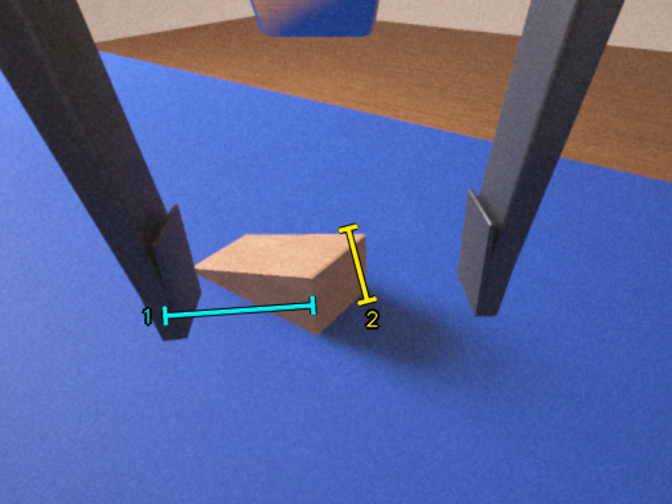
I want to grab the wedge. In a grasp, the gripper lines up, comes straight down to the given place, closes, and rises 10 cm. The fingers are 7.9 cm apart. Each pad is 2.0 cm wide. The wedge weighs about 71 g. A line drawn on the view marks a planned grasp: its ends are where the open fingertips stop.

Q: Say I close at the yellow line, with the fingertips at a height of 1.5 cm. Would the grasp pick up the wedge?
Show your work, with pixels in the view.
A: Open fingertips: (348, 228) and (367, 300)
Way in: clear.
The fingers overlap it by 2.6 cm from their tips.
They meet a corner or a slope.
That's too steep for friction to hold.
Answer: No
